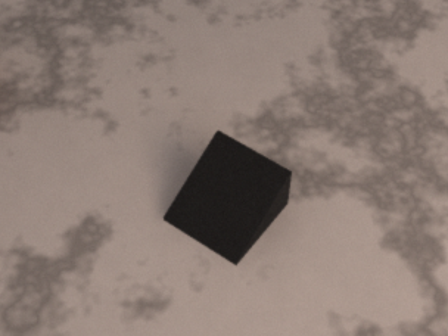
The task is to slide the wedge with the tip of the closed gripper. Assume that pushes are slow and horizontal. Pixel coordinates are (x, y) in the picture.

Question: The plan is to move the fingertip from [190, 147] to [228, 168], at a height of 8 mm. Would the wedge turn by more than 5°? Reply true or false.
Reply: true
